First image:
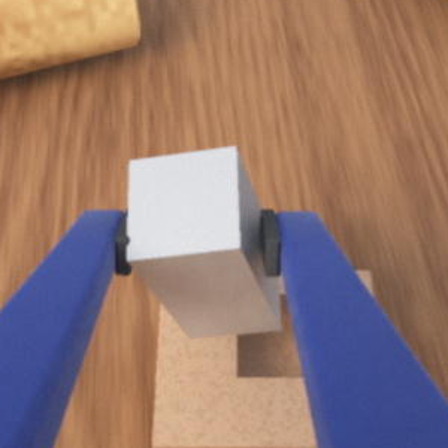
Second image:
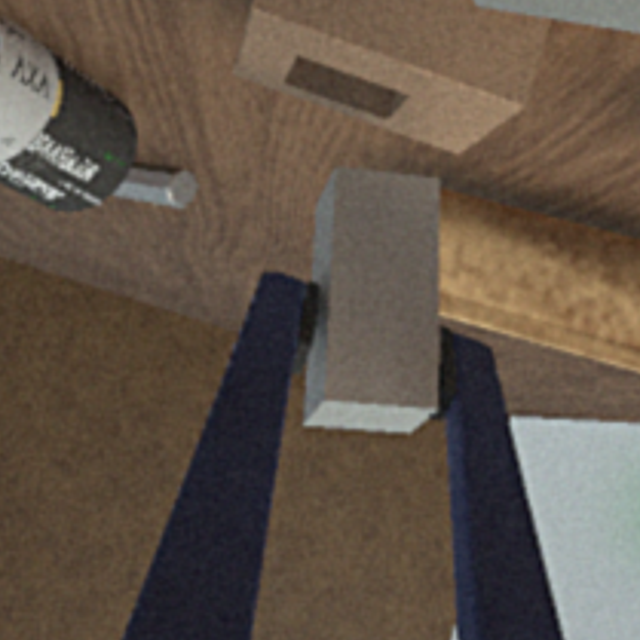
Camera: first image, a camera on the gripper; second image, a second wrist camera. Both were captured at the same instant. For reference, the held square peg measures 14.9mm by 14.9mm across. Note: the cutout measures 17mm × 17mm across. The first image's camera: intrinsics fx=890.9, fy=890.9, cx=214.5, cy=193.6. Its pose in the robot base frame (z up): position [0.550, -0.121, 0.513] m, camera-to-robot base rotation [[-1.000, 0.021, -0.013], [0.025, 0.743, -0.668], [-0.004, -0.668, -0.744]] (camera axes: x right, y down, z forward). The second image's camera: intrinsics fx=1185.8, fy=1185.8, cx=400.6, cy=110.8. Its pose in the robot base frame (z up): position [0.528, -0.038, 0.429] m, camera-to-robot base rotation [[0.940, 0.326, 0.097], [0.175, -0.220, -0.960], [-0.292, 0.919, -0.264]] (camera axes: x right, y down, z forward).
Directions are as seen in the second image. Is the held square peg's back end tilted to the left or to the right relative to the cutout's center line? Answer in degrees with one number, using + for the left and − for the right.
-14

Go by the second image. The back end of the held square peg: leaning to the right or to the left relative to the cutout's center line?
Right

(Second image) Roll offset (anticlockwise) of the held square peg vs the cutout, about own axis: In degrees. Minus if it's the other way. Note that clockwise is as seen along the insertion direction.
0

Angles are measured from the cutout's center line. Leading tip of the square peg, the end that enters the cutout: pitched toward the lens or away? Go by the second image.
Away

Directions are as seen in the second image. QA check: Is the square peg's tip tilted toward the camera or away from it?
The tip is tilted 13° away from the camera.

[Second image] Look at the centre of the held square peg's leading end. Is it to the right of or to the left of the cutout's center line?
Right

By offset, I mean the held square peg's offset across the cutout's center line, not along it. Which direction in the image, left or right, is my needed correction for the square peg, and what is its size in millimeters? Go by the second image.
Left, 9 mm
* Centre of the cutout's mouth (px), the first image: (285, 334)
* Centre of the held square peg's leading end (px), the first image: (233, 291)
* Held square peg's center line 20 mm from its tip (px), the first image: (204, 240)
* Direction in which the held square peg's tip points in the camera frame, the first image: [0.23, 0.45, 0.86]
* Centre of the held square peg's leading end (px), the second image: (376, 192)
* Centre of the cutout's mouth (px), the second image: (344, 89)
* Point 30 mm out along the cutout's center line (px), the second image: (279, 284)
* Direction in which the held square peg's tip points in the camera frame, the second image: [0.02, -0.89, 0.45]
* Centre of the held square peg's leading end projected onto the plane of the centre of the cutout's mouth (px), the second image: (402, 109)
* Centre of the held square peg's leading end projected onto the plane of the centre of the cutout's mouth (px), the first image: (232, 335)

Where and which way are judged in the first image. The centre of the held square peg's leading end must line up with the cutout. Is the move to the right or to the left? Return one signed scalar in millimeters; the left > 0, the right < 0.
-9

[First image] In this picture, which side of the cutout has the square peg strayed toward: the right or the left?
It has strayed toward the left.

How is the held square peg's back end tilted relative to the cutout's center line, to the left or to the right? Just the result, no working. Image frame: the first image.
Left
